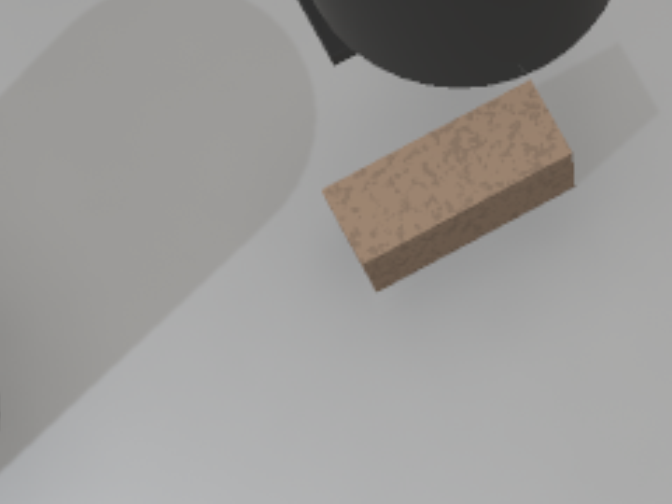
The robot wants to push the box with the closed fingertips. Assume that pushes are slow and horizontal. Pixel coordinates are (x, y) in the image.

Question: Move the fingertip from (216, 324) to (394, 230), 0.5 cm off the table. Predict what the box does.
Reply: It slides along with almost no turn.

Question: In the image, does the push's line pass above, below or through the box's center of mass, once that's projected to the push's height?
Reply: Through it

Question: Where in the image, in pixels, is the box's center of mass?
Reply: (451, 188)

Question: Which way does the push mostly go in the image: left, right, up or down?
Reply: right
